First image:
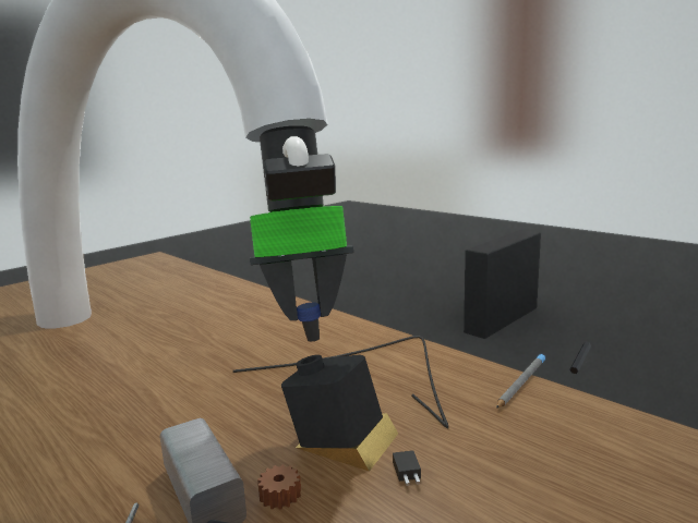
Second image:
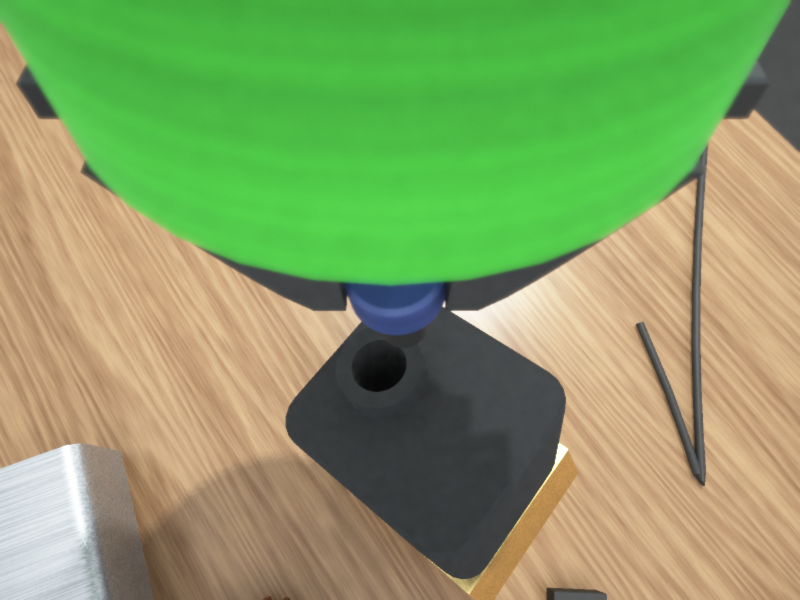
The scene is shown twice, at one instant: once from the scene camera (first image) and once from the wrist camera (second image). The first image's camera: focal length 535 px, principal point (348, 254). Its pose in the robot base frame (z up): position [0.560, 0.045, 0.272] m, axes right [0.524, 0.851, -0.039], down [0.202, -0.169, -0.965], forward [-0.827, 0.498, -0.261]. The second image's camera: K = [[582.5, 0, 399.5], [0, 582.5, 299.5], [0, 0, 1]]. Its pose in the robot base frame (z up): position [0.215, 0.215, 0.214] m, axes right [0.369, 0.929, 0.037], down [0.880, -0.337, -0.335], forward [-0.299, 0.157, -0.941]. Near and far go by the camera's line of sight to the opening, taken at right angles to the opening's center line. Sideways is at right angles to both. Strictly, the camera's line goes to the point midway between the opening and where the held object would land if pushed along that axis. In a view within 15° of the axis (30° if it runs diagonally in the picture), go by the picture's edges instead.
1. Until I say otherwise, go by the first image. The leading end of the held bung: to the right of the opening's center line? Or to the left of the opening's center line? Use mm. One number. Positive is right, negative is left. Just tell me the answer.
9.2
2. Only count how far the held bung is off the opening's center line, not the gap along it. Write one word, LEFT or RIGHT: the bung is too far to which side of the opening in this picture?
RIGHT
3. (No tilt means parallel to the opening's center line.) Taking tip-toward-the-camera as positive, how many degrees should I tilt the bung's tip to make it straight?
5 degrees
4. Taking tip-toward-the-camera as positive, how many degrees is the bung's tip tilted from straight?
-5 degrees
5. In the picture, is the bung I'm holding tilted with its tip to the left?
Yes
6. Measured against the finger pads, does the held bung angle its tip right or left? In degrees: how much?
4° right
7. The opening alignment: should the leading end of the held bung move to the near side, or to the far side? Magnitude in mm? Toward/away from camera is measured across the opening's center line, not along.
2.8 mm to the near side
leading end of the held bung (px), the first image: (313, 339)
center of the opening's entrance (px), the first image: (308, 360)
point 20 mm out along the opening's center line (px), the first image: (301, 338)
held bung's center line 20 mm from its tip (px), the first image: (309, 317)
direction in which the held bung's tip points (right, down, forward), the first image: [0.16, 0.97, 0.20]
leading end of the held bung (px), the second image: (404, 326)
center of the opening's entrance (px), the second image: (378, 365)
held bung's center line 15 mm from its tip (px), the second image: (399, 300)
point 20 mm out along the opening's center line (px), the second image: (360, 330)
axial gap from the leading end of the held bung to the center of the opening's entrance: 15.1 mm
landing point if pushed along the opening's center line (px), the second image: (414, 353)
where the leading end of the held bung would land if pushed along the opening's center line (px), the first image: (318, 355)
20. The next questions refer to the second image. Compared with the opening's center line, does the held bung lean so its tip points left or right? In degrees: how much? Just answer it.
4° left
